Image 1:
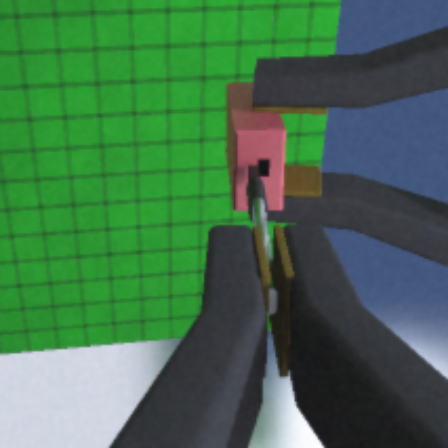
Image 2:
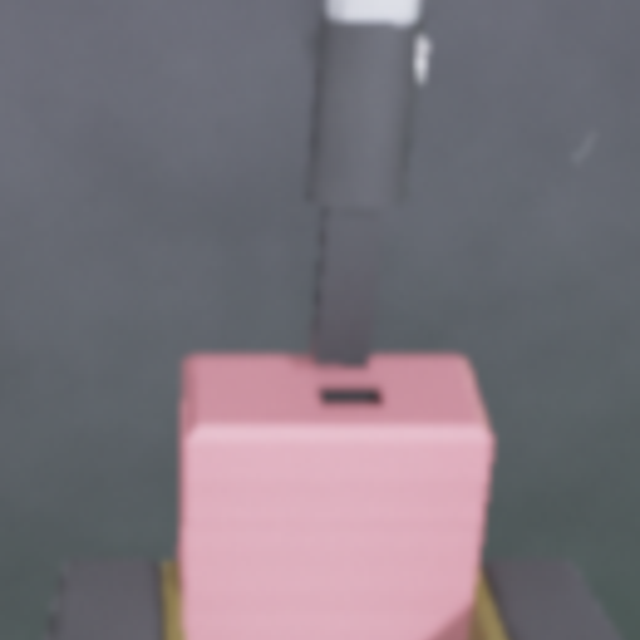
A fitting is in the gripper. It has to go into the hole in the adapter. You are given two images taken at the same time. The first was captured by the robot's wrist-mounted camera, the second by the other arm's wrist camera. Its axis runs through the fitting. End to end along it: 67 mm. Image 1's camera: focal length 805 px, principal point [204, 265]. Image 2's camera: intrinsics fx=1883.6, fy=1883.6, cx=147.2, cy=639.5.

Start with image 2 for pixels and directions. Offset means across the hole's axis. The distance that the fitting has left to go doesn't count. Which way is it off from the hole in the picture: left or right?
Left
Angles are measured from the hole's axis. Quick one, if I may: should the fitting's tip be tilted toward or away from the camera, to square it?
Away
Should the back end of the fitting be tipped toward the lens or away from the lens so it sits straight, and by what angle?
Toward the lens, 2°
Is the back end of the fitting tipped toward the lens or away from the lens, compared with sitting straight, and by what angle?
Away from the lens, 2°
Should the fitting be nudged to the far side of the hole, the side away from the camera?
No
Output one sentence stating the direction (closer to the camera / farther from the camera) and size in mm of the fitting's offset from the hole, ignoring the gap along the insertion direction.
The fitting is 2.7 mm farther from the camera.
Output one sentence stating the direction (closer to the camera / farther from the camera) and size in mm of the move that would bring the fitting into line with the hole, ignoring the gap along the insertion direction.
Move it 2.7 mm closer to the camera.
